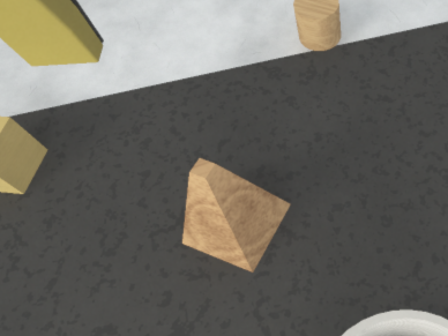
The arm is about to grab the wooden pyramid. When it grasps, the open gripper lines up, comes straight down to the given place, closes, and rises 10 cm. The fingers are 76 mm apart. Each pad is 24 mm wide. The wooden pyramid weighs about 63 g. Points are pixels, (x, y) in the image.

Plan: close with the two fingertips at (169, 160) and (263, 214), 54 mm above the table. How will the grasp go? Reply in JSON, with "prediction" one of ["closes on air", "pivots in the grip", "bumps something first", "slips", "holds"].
{"prediction": "holds"}
